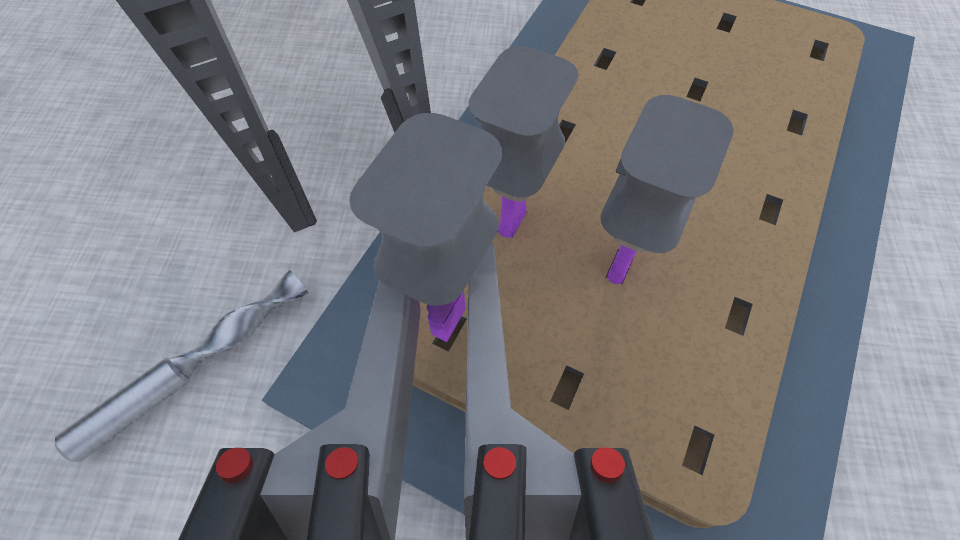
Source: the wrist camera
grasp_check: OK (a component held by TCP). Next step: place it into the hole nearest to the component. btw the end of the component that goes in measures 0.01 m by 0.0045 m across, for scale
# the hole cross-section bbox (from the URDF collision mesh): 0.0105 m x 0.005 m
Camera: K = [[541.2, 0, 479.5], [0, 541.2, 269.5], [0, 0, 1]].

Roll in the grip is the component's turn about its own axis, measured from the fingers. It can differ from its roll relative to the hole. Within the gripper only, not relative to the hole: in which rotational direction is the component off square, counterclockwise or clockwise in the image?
Clockwise
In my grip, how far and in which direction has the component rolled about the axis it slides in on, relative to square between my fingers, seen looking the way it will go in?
26.8° clockwise
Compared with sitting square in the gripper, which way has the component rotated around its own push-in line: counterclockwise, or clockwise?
It has rotated clockwise, by 26.8 degrees.
